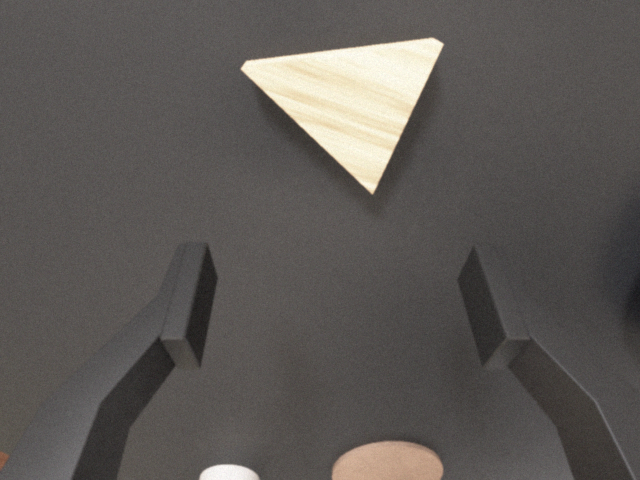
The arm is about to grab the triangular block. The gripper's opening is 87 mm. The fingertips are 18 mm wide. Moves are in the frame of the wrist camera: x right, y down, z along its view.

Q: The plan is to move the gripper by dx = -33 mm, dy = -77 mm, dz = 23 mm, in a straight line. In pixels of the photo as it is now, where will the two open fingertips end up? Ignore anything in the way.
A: (146, 65) and (362, 69)

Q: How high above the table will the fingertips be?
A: 4 mm

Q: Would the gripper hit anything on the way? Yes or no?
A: Yes

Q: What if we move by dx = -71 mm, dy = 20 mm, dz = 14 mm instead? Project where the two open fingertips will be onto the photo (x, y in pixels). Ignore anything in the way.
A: (36, 310) and (266, 311)

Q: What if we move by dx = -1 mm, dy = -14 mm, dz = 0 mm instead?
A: (209, 219) and (460, 221)
